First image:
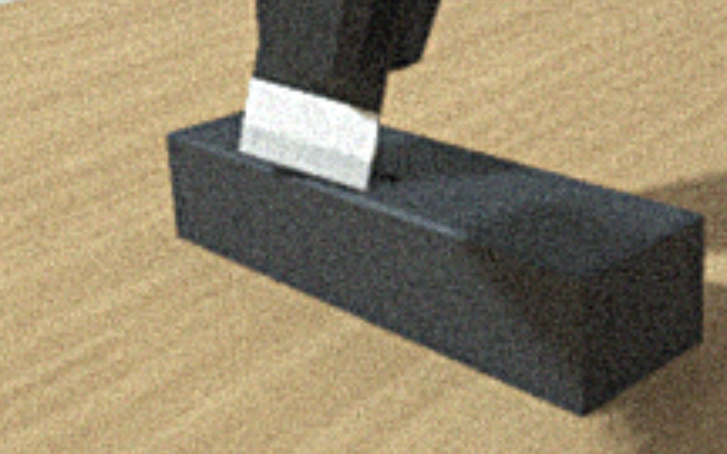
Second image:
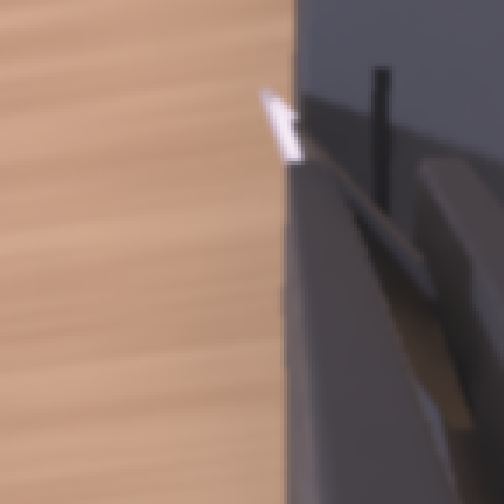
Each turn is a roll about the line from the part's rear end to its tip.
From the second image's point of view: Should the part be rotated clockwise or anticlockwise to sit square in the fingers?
clockwise
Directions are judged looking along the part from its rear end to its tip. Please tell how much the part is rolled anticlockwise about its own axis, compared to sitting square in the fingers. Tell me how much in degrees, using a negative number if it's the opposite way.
20
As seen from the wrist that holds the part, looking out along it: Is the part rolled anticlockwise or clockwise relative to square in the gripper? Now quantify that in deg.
anticlockwise, 20°
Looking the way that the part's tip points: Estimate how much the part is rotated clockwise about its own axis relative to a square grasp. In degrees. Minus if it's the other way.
-20
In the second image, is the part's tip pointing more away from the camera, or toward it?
away
